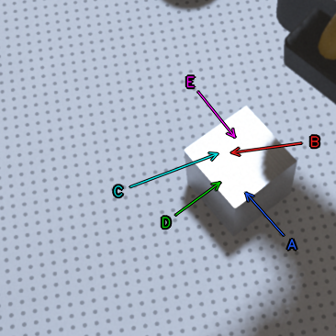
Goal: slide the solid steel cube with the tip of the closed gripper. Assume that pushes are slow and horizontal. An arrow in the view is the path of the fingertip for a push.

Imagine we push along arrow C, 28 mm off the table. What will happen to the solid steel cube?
It slides, and turns clockwise by about 25° (seen from above).
